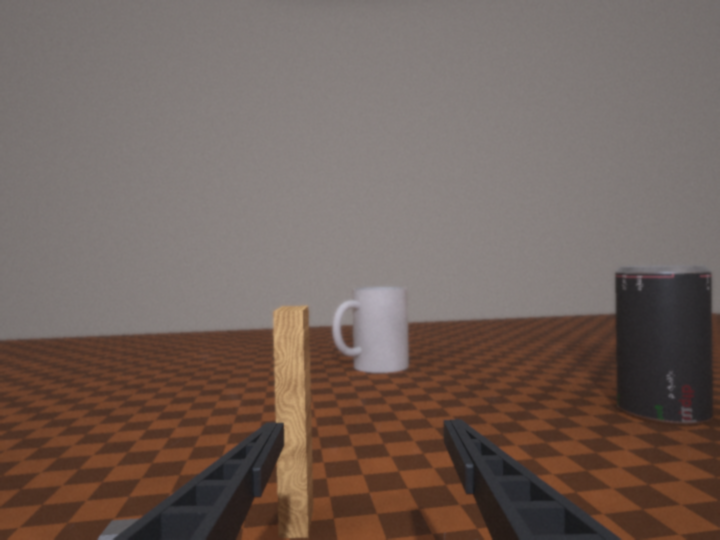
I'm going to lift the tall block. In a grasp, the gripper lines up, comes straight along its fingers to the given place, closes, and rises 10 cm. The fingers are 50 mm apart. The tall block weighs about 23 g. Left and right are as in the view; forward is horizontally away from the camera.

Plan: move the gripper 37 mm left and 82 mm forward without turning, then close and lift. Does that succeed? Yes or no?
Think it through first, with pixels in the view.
Open fingertips: [236, 373] and [337, 372]
Their height above the table: 77 mm
Way in: clear.
The fingers overlap it by 9 mm from their tips.
Width at the pads: 13 mm
Once gripped, the pads press on it head-on.
Weight: about 23 g
Center of mass: [294, 415]
The pads can hold that.
Answer: Yes
